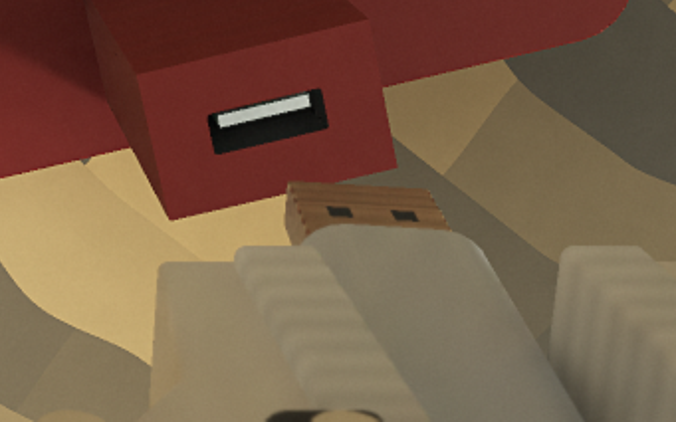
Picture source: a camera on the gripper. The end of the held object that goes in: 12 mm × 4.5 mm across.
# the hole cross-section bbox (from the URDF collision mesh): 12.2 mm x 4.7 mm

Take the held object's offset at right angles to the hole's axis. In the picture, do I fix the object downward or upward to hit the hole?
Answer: Fix it downward in the picture.
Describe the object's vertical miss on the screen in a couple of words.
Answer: Too far up
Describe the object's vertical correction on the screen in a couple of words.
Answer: Move it down
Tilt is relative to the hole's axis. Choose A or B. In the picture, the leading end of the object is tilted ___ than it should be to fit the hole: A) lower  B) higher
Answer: B
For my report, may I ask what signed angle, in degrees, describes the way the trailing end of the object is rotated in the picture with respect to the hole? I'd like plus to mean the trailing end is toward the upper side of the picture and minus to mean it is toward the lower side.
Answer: -2°
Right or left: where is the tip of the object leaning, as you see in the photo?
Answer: right
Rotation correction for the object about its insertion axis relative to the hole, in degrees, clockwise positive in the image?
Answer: -15
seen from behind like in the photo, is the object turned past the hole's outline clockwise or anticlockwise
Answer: clockwise
